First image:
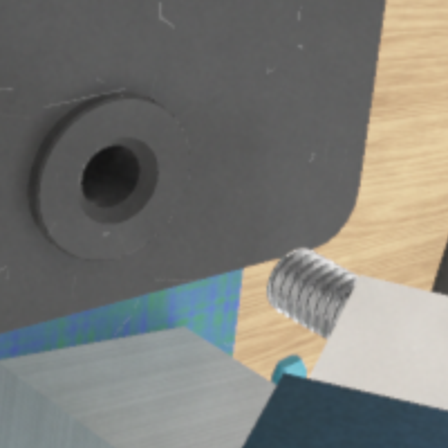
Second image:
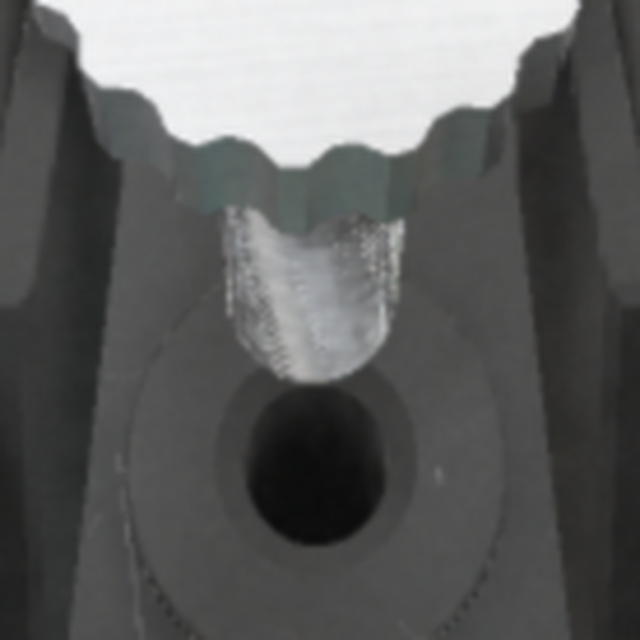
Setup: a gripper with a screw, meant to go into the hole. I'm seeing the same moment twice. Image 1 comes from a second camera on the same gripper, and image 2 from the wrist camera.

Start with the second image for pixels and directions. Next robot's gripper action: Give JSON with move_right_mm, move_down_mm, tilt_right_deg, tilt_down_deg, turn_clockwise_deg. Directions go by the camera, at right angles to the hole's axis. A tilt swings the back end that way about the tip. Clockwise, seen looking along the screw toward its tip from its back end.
{"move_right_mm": 0.2, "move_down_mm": 0.0, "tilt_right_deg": 0, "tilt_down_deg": 0, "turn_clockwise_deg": 0}
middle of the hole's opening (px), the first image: [119, 181]
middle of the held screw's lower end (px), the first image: [291, 278]
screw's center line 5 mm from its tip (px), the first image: [316, 292]
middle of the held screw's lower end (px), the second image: [312, 294]
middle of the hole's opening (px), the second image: [316, 457]
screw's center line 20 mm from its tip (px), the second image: [311, 180]
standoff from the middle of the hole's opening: 39.1 mm
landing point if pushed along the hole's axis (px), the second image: [313, 457]
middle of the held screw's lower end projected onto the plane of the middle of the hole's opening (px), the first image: [119, 180]
